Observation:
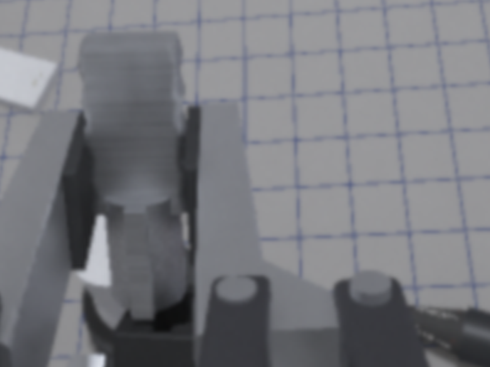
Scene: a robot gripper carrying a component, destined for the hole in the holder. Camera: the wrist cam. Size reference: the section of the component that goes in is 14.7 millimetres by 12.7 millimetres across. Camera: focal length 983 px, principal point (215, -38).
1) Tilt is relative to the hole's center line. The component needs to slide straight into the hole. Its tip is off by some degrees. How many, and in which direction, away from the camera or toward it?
10 degrees, away from the camera.

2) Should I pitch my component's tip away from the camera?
No.

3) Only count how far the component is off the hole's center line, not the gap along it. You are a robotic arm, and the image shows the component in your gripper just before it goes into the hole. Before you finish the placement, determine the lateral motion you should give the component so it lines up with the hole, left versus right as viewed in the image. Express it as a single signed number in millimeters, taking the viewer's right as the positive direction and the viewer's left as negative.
+4 mm

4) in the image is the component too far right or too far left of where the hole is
too far left

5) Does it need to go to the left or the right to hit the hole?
right

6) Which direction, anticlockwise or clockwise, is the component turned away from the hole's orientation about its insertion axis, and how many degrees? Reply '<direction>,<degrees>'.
anticlockwise,6

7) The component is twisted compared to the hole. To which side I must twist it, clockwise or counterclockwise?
Clockwise

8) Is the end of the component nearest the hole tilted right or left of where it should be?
right

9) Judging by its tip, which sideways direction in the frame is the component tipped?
Right

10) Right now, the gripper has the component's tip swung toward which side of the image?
Right
